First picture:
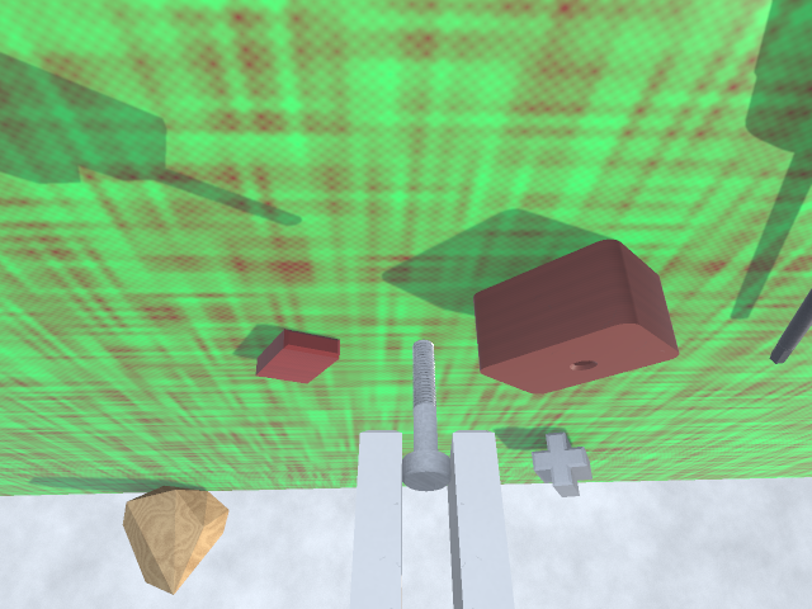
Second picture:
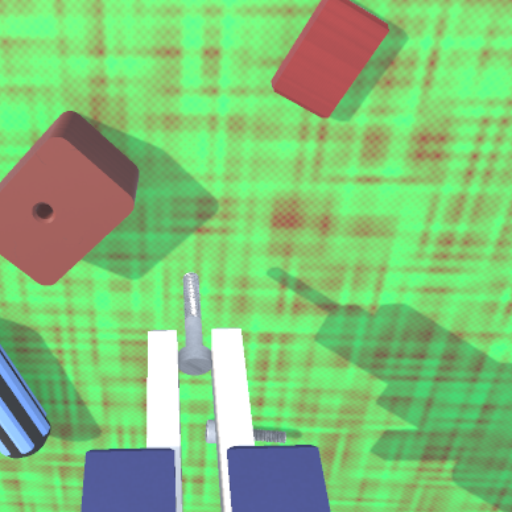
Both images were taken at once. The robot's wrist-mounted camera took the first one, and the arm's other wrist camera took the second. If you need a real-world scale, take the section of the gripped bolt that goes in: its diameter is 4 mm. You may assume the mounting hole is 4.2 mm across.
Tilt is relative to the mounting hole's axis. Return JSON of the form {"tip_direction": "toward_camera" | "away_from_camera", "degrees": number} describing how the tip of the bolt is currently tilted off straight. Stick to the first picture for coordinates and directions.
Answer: {"tip_direction": "away_from_camera", "degrees": 15.3}

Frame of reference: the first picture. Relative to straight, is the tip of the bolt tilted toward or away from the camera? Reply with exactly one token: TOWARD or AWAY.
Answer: AWAY

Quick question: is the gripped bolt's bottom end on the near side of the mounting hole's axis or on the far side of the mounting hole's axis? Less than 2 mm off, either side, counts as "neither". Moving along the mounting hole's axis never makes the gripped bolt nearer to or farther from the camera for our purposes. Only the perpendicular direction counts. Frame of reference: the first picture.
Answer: Near side

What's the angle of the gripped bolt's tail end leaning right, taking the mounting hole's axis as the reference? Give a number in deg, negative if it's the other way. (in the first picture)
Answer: 1.3

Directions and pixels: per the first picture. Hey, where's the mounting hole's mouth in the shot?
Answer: (583, 365)

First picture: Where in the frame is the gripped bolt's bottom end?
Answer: (423, 345)

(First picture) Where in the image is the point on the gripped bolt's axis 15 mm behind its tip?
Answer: (425, 417)

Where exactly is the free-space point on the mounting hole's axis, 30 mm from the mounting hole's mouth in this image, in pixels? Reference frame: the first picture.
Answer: (610, 514)

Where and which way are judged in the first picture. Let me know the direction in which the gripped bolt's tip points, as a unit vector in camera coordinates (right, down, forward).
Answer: [0.00, -0.74, 0.67]

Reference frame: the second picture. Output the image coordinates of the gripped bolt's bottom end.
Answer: (190, 277)

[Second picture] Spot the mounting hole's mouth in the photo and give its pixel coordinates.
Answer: (43, 212)

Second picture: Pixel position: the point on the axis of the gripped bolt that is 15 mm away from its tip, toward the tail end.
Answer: (193, 325)

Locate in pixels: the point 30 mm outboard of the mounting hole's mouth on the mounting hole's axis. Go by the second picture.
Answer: (13, 282)

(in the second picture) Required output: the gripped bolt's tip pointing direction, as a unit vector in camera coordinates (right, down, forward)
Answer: [0.01, -0.74, 0.67]

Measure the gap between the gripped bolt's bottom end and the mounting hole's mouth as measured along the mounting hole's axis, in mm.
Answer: 1.9 mm

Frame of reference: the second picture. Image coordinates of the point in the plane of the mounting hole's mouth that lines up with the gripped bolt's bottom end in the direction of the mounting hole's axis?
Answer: (190, 273)

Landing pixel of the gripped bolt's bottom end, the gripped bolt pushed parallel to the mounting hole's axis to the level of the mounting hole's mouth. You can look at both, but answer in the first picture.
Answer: (422, 336)

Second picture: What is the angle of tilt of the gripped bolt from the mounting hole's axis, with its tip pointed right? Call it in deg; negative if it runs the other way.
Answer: -5.4

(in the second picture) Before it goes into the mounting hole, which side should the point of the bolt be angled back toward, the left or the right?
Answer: It should be angled back toward the right.

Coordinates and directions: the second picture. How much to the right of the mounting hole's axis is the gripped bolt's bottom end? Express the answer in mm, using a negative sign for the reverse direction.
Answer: 38.1

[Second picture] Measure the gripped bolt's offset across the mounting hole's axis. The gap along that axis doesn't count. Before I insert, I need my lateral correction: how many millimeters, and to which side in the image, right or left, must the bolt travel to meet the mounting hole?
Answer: 38.1 mm, left
